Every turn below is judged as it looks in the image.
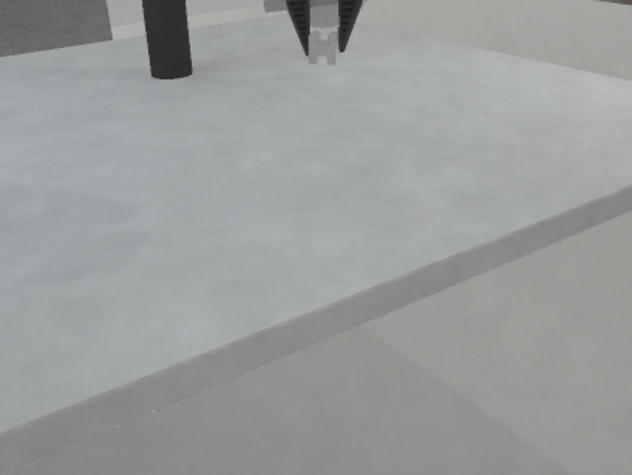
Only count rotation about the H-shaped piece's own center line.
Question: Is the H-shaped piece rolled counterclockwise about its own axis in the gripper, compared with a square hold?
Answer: no
